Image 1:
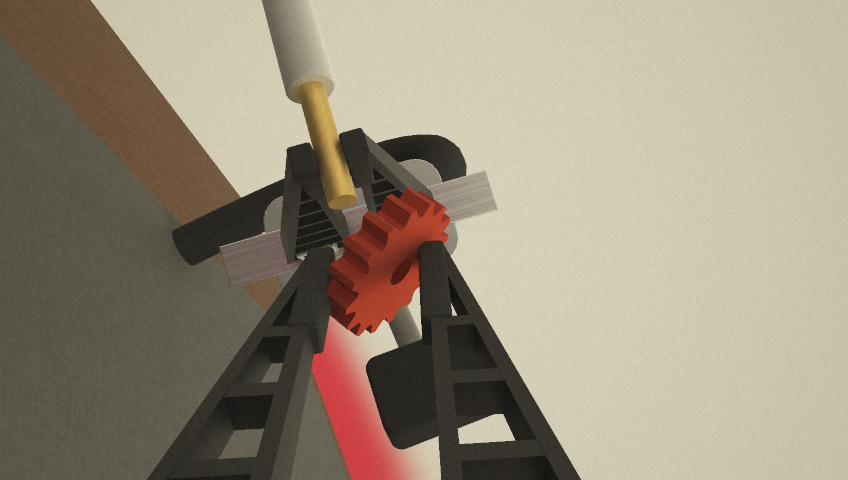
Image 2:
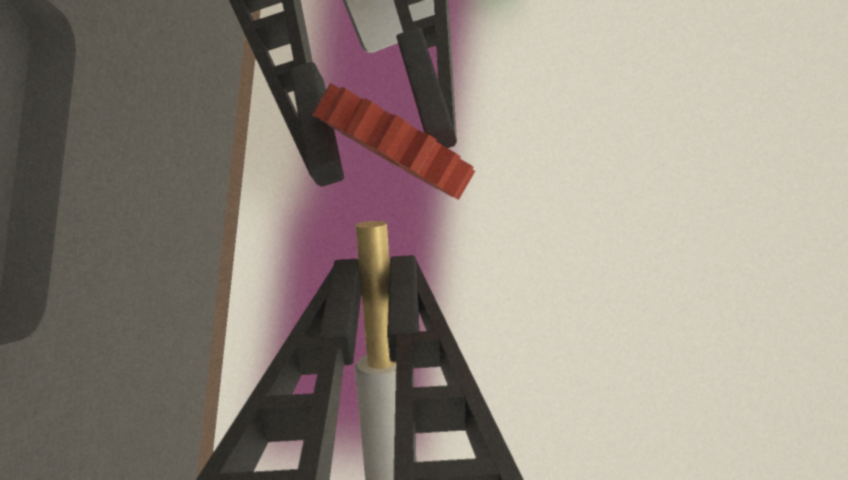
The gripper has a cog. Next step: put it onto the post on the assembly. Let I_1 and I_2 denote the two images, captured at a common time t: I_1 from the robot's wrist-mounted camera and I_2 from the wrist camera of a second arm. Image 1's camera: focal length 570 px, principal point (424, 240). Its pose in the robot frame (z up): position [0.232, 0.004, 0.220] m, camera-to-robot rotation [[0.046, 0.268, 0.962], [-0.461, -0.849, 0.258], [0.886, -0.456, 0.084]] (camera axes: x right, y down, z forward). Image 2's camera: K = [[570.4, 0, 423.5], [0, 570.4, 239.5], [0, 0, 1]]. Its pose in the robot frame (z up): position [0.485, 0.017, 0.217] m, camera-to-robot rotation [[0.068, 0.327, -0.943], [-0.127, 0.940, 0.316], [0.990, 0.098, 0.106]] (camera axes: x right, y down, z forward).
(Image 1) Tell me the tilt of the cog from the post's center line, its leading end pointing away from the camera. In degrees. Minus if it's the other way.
11
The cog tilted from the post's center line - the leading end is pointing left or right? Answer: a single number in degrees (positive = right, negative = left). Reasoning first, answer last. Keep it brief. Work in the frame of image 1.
Leading end at (378, 255)
10 mm back along its center line: (410, 278)
If it were straight, that would be at (390, 294)
The difference has a component of 23.8 px right
At about 4.36 px/mm, that's 23.8 / 4.36 = 5.5 mm
Its rear end leans asin(5.5 / 10) = 33° that way, so its leading end points left
Answer: -33
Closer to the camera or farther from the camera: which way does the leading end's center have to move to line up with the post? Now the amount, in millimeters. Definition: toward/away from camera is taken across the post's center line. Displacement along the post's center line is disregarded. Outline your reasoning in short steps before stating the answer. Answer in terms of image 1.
Image 1: leading end at (378, 255), post at (342, 202)
Image 2: leading end at (386, 158), post at (371, 224)
Let g be the gap along the axis, d the offset away from image 1's camera, and s the offset to the right in image 1
s ≈ 4.7 mm
In image 1 it looks 14.2 mm out along the axis: 0.89 g + 0.45 d - 0.01 s = 14.2
In image 2 it looks 14.0 mm out along the axis: 0.98 g - 0.21 d - 0.02 s = 14.0
Solving: g = 14.9 mm, d = 2.3 mm
Answer: Closer, 2.3 mm
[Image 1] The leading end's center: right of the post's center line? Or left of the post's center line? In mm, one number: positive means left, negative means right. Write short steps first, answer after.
Leading end at (378, 255), post at (342, 202)
Gap along the axis ≈ 14.8 mm
Pushed straight on, it lands at (362, 200)
Its miss has a component of 19.5 px right
Scale that way ≈ 4.13 px/mm
Offset = 19.5 / 4.13 = 4.7 mm
Answer: -4.7
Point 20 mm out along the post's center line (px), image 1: (363, 277)
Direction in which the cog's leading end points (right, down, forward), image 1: [-0.76, -0.52, 0.38]
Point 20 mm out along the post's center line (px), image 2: (363, 134)
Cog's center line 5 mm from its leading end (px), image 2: (398, 138)
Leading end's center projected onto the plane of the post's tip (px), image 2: (391, 225)
